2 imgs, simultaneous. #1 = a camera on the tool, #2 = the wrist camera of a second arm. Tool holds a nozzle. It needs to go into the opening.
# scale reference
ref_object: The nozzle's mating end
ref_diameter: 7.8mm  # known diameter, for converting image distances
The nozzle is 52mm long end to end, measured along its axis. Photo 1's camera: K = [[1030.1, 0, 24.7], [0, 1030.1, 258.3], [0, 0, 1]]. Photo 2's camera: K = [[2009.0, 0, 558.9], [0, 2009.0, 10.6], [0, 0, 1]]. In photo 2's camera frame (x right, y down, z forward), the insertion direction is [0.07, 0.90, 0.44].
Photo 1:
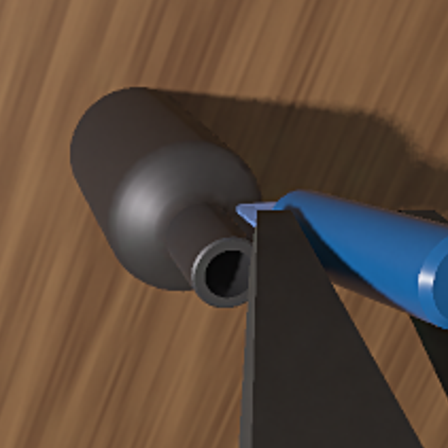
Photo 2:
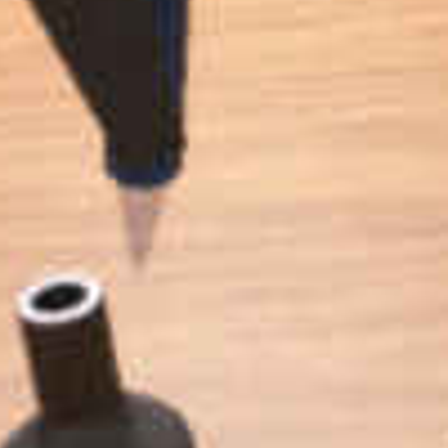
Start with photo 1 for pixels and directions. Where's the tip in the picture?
(241,209)
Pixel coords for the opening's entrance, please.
(229,274)
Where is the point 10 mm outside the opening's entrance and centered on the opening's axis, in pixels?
(248,298)
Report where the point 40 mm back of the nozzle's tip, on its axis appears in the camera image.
(398,260)
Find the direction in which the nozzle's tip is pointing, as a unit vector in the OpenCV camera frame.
[-0.26, -0.19, 0.95]
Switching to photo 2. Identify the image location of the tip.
(139,267)
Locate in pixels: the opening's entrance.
(59,297)
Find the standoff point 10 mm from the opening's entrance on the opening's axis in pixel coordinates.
(46,237)
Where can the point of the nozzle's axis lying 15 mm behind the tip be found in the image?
(142,182)
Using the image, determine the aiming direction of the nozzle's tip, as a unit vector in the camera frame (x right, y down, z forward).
[-0.14, 0.85, 0.52]
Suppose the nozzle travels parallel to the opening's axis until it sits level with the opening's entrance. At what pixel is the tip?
(141,279)
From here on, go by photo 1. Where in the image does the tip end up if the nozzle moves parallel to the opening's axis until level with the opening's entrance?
(237,205)
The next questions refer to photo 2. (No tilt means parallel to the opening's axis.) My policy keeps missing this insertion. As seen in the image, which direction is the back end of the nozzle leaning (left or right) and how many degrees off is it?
Right, 9 degrees
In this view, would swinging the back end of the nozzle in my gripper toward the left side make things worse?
No
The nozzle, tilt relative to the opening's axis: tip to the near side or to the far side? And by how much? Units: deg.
far side, 9 degrees
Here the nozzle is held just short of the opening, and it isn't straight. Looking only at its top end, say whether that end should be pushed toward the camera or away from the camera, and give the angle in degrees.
Away from the camera, 9°
